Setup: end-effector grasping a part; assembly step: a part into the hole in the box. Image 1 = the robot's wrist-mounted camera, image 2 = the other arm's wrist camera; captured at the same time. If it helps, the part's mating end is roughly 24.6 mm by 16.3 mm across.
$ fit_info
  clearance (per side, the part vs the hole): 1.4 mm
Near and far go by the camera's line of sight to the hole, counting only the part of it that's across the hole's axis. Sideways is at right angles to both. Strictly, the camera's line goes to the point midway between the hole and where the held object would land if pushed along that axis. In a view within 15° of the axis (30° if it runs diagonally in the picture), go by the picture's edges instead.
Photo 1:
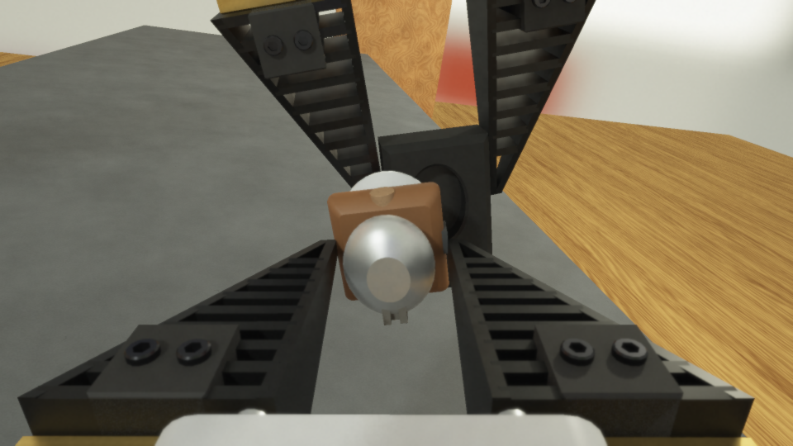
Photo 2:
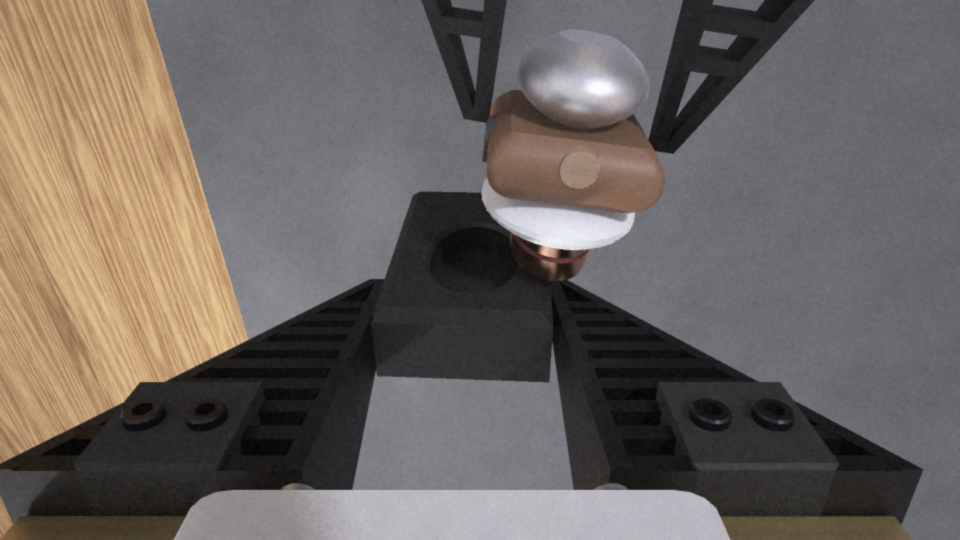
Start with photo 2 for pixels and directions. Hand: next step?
Tilt the part's rear end 7 deg to the left, pivoting on its leading end. Shift the part 16 mm to the left and 2 mm further from the camera. Then slide it straight in.
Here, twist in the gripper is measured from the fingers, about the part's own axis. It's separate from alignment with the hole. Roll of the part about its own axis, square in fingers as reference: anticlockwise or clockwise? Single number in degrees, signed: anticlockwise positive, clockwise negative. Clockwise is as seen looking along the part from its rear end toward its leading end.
7
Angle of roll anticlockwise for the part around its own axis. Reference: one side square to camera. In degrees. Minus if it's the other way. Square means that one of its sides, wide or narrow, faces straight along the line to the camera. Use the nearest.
9
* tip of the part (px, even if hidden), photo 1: (391, 210)
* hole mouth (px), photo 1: (437, 206)
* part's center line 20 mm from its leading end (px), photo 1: (390, 238)
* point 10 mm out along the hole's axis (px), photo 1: (443, 217)
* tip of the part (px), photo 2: (547, 251)
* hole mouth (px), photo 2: (474, 254)
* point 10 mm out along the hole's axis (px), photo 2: (473, 213)
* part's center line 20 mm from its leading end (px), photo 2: (565, 162)
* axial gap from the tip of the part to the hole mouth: 2 mm
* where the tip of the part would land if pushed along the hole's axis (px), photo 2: (546, 260)
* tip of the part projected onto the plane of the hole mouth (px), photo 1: (390, 208)
